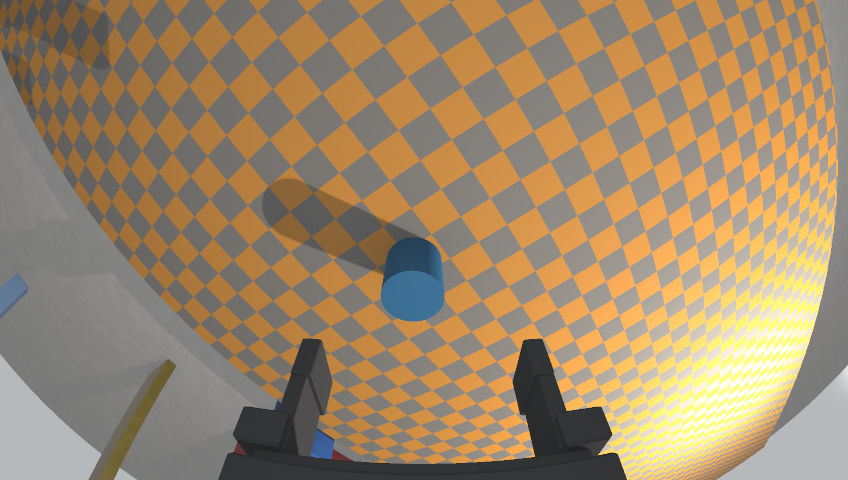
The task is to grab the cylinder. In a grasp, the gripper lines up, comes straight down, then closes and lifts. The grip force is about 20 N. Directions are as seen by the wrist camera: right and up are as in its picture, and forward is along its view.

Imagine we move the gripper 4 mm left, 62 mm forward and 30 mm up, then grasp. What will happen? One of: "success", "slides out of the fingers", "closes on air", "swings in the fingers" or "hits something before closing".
closes on air

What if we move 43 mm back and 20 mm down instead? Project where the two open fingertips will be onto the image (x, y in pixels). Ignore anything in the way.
(299, 461) and (544, 462)

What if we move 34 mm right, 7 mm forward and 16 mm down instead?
(412, 392) and (581, 382)

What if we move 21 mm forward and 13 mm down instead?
(341, 372) and (504, 372)

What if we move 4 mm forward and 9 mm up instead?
(329, 338) and (515, 338)

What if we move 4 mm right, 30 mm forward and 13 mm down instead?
(352, 366) and (508, 365)

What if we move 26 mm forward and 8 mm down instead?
(342, 360) and (502, 360)

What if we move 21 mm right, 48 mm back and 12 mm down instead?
(358, 456) and (612, 438)

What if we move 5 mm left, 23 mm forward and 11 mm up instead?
(330, 323) and (496, 324)
